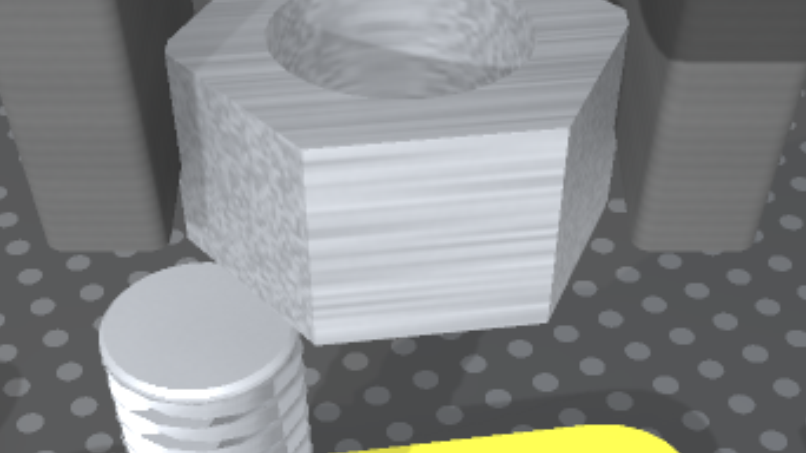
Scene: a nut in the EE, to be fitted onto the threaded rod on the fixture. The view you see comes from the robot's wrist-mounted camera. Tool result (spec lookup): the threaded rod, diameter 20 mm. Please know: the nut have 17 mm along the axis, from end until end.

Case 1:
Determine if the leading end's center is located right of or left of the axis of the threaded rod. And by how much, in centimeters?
Right, 1.93 cm
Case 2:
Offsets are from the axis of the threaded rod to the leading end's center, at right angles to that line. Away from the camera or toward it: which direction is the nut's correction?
Away from the camera.
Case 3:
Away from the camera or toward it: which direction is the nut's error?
Toward the camera.
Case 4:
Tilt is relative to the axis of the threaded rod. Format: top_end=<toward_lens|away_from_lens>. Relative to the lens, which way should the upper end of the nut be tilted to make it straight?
top_end=toward_lens
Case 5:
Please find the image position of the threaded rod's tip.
(198, 323)
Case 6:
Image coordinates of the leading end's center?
(401, 222)
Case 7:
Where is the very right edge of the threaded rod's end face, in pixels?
(291, 316)
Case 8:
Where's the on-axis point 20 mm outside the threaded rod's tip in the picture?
(166, 141)
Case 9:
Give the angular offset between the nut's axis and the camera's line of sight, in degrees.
57°
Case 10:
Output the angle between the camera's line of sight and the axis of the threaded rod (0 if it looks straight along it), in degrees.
49°
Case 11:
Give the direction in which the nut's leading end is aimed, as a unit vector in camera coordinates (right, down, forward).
[0.00, 0.67, 0.74]
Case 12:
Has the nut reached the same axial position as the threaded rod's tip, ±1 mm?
No
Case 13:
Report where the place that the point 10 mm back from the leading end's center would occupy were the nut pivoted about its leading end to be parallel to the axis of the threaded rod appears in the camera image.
(401, 120)
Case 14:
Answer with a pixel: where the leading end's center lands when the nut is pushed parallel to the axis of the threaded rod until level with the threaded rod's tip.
(401, 332)
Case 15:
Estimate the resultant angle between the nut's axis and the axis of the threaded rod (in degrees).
4°
